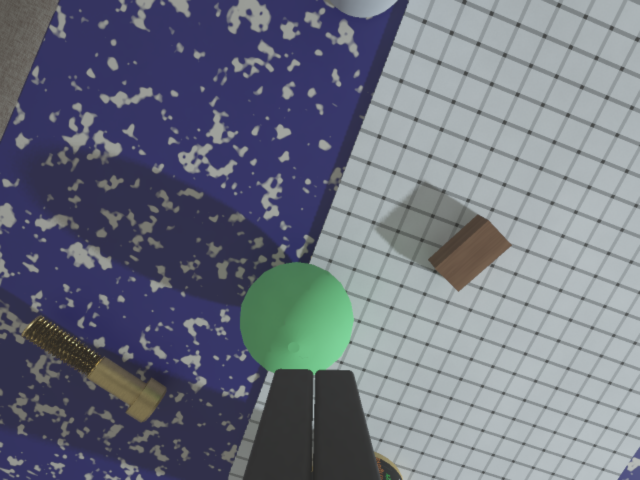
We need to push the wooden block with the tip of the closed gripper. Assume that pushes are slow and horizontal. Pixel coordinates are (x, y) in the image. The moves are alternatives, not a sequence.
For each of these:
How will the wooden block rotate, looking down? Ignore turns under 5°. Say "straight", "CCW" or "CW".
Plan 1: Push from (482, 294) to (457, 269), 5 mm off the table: CW
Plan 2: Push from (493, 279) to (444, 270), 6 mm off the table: CW
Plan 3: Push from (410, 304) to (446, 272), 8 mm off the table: straight
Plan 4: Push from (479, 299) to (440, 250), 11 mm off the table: CW
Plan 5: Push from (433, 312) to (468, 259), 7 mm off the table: CCW
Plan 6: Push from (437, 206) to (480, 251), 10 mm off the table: CW
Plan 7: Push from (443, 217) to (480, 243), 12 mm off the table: CW
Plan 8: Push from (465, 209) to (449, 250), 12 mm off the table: CCW
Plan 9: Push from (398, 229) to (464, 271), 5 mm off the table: CCW
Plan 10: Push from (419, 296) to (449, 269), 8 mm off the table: straight
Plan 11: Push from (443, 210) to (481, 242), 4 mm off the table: CW
